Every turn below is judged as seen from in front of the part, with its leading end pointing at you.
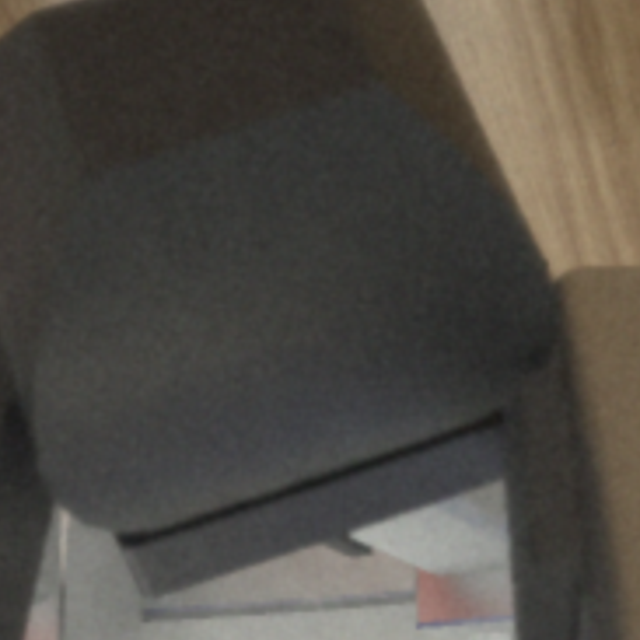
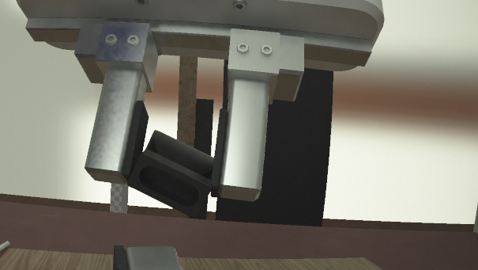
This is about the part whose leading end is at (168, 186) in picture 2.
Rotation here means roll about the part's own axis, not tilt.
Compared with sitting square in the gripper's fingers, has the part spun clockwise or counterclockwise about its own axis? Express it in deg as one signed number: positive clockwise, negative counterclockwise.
20
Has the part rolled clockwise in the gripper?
yes
